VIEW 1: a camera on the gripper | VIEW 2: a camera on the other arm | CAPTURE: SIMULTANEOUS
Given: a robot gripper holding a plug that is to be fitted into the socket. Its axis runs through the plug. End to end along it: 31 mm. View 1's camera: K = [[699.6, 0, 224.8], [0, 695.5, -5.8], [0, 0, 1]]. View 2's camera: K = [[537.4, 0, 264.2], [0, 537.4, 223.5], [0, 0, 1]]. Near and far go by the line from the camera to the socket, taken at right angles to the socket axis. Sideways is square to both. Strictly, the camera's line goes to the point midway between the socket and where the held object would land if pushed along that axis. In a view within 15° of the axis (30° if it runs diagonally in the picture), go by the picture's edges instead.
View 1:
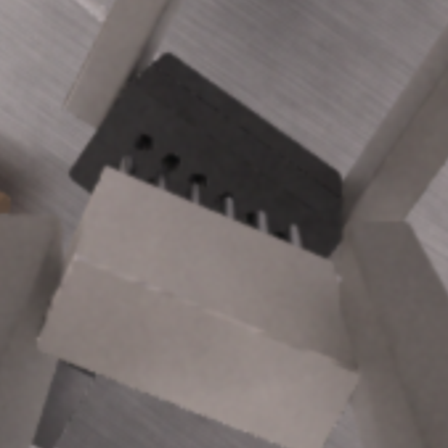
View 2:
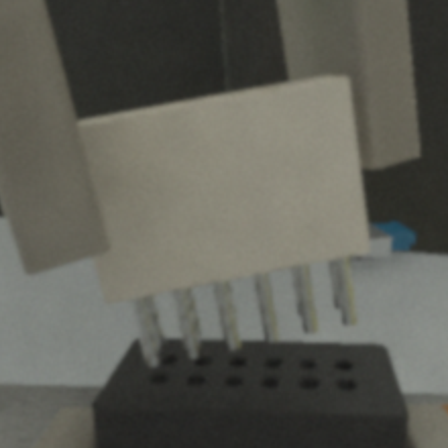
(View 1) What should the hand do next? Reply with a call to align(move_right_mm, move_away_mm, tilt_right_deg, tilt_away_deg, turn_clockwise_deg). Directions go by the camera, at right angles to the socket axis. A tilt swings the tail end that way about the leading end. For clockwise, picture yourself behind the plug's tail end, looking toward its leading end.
align(-0.5, 2.5, -10, 1, 9)
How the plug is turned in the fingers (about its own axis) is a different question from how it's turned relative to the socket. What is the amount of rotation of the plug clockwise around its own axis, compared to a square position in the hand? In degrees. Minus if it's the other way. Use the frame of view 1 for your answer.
23
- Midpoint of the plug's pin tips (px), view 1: (203, 212)
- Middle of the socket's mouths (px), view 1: (202, 204)
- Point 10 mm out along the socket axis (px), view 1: (189, 235)
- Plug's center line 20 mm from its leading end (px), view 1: (201, 297)
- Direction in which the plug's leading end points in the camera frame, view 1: [-0.02, -0.18, 0.98]
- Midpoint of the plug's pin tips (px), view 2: (251, 332)
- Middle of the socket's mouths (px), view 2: (253, 371)
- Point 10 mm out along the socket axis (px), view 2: (252, 304)
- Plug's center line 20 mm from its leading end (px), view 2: (222, 187)
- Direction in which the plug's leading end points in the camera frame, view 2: [0.17, 0.94, 0.28]
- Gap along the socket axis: 7.1 mm
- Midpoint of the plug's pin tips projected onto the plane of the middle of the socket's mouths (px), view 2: (252, 380)
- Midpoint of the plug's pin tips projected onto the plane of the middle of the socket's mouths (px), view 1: (211, 192)
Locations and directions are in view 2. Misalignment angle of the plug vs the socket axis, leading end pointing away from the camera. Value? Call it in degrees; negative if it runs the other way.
2
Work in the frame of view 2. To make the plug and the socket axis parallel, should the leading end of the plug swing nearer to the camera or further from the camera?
Nearer
